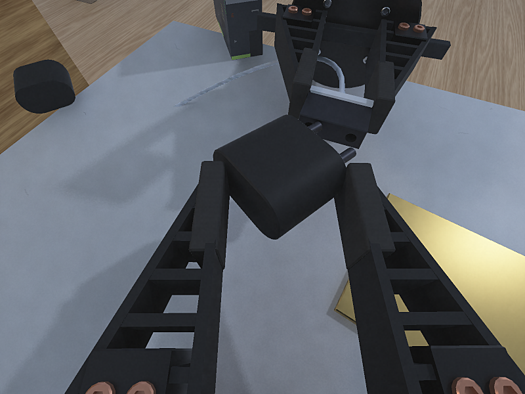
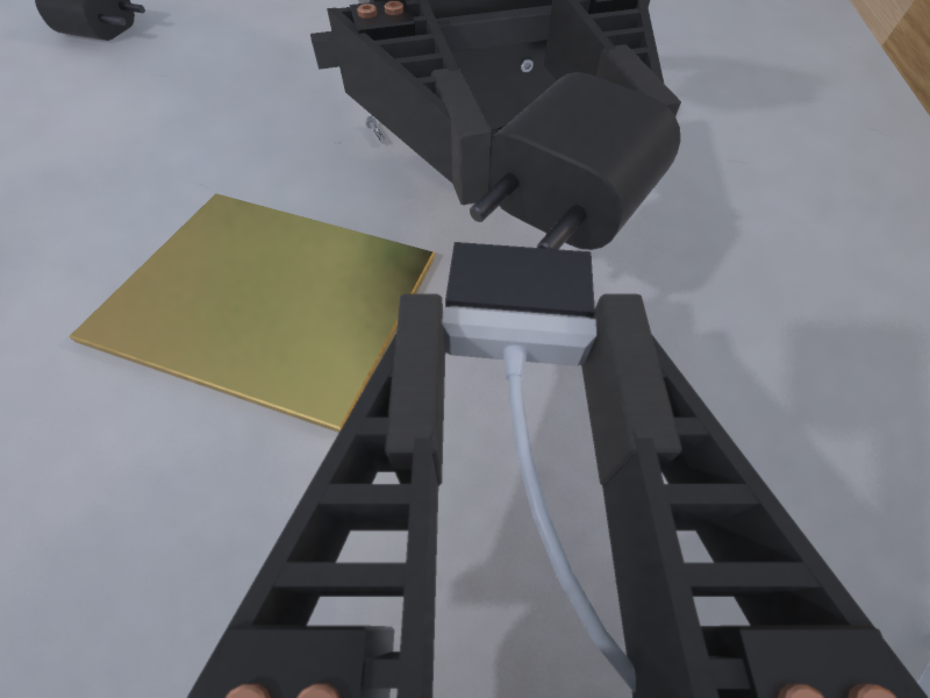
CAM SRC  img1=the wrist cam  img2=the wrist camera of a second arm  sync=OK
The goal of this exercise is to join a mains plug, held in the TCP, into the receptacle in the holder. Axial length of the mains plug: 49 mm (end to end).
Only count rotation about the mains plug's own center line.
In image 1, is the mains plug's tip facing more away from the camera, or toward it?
Away
